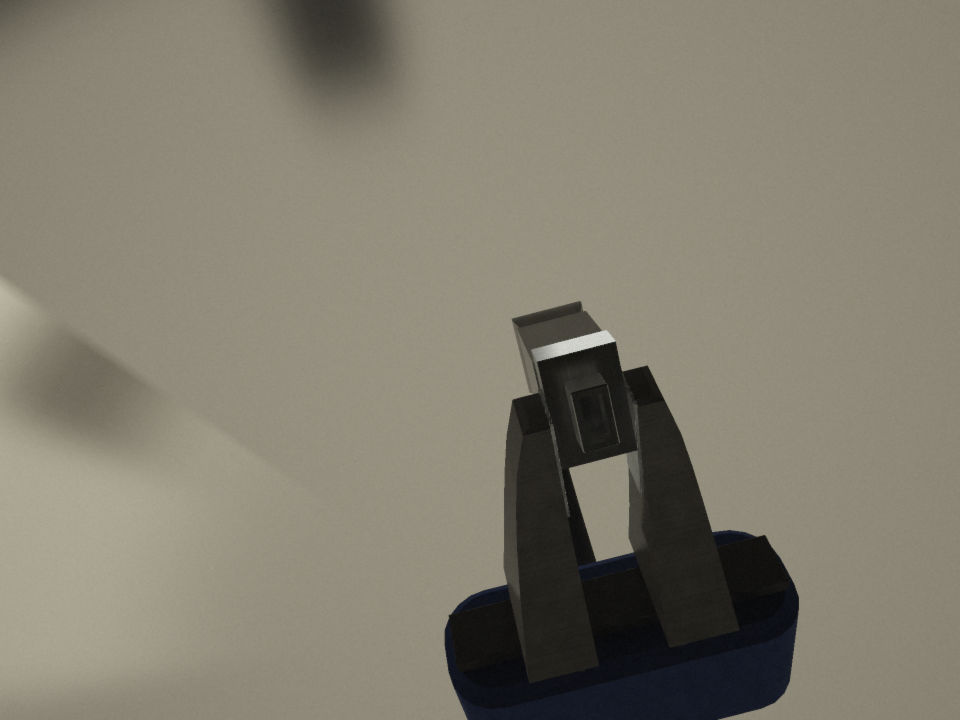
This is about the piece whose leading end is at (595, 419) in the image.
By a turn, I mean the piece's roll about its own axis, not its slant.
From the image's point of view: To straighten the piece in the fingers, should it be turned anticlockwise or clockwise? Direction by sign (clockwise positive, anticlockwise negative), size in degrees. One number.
0
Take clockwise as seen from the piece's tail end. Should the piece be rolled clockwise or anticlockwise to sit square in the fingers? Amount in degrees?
0 degrees
